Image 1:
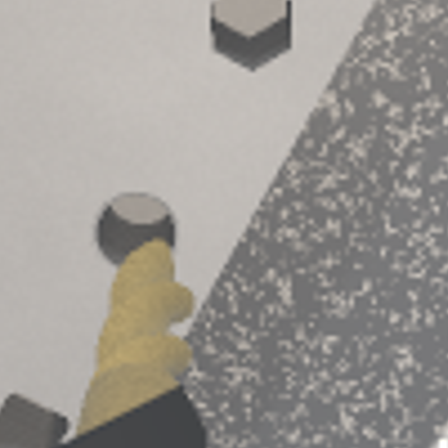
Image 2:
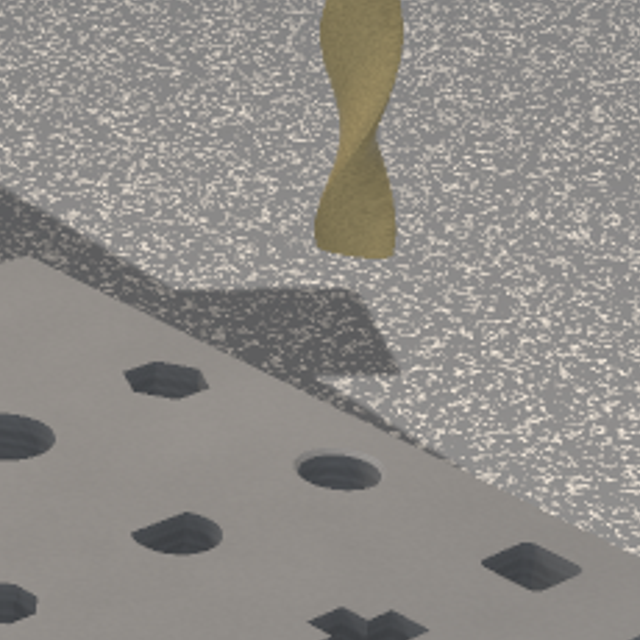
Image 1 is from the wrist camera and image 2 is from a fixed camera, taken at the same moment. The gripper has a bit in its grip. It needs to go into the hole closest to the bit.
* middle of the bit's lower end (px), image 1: (155, 279)
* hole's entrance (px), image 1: (135, 235)
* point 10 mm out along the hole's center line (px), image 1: (132, 256)
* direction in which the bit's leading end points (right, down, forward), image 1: [0.02, -0.23, 0.97]
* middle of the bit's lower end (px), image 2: (354, 249)
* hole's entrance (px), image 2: (340, 468)
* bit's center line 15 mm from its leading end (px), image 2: (358, 120)
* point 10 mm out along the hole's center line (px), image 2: (347, 387)
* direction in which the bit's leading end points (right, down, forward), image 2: [-0.02, 0.92, 0.39]
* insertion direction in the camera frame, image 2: [-0.08, 0.91, 0.40]
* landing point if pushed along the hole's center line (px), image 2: (334, 455)
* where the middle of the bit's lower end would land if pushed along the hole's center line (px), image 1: (161, 223)
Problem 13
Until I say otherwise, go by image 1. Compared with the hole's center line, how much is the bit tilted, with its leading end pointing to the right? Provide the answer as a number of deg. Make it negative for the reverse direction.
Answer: 0
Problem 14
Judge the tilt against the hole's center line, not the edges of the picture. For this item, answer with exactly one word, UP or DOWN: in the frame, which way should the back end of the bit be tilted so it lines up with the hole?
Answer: DOWN
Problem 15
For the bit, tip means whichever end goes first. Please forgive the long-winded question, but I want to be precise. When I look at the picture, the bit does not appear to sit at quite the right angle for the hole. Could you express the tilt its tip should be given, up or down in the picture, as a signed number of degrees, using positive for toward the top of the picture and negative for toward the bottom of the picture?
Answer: +3°
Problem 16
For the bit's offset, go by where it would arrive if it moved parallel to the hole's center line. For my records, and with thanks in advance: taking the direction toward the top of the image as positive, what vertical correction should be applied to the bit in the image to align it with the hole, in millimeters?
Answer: -1.5 mm
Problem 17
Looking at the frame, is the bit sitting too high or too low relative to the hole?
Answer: Too high
